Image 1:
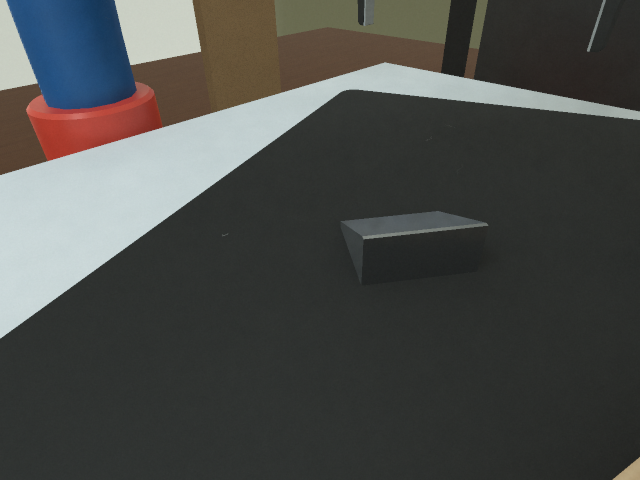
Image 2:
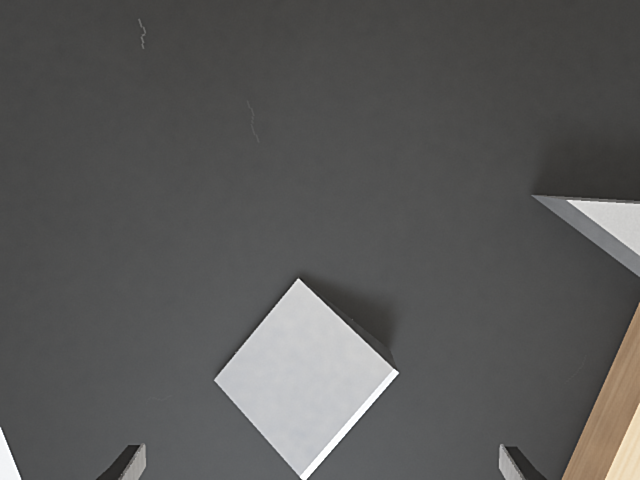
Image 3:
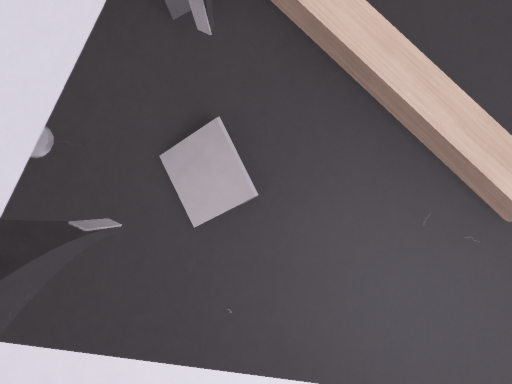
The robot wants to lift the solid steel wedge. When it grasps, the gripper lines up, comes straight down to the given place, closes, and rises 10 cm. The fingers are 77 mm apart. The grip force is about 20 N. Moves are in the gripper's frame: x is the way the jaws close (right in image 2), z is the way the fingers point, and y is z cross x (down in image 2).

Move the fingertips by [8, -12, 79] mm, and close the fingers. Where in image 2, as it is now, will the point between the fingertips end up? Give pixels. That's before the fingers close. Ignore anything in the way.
[343, 309]

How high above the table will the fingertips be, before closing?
6 mm

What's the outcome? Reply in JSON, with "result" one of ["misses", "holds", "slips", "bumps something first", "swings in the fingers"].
{"result": "slips"}
